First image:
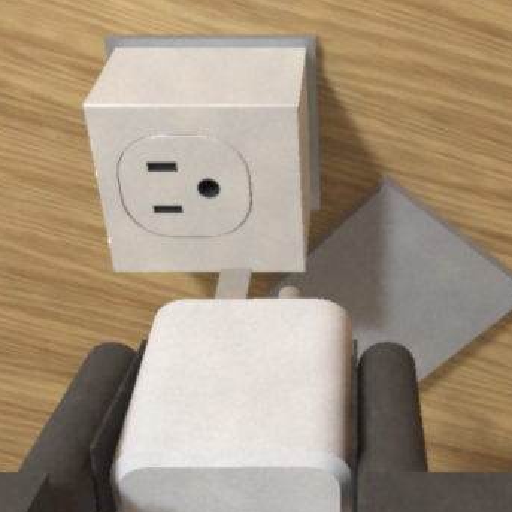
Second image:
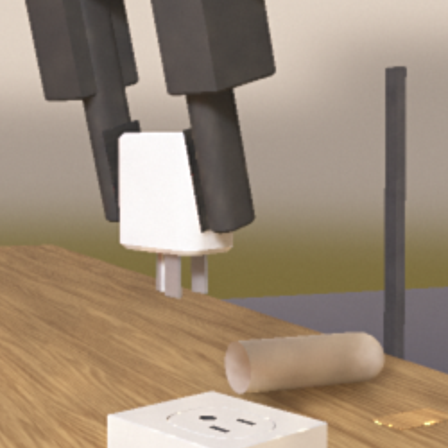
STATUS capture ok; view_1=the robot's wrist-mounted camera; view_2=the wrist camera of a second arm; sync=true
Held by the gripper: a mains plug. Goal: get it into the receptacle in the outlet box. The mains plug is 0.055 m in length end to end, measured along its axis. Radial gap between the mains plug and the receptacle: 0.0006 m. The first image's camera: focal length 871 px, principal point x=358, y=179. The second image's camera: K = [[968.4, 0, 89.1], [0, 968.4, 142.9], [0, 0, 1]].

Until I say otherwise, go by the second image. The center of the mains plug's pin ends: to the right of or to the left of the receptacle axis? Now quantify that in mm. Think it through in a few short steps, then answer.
Tip at x=175, y=293, receptacle at x=220, y=421
Gap along the axis ≈ 38.9 mm
Pushed straight in, it lands at x=175, y=406
Its miss has a component of 45.9 px to the left
Scale that way ≈ 3.0 px/mm
Offset = 45.9 / 3.0 = 15.3 mm
Final answer: 15.3 mm left
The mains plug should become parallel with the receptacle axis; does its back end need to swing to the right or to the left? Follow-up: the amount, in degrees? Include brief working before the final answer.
Tip at x=175, y=293
50 mm back along its center line: x=174, y=148
If it were straight, that would be at x=177, y=148
The difference has a component of 2.5 px to the left
At about 2.91 px/mm, that's 2.5 / 2.91 = 0.9 mm
Its back end leans asin(0.9 / 50) = 1° that way, so its tip points to the right
Final answer: 1 degree right
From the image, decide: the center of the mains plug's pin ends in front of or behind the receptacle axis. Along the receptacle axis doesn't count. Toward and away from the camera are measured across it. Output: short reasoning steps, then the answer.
The second image: tip at x=175, y=293, receptacle at x=220, y=421
The first image: tip at x=262, y=293, receptacle at x=185, y=188
Let g be the gap along the axis, d the offset away from the second image's camera, and s the offset to the right in the second image
s ≈ -15.3 mm
In the second image it looks 42.0 mm out along the axis: 0.96 g + 0.27 d + 0.01 s = 42.0
In the first image it looks 22.1 mm across the axis (right is positive): 0.9 d - 0.44 s = 22.1
Solving: g = 39.1 mm, d = 17.1 mm
Final answer: behind
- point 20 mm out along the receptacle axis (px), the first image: x=170, y=235
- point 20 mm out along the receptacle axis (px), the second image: x=221, y=360
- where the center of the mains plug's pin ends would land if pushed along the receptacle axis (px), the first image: x=276, y=194
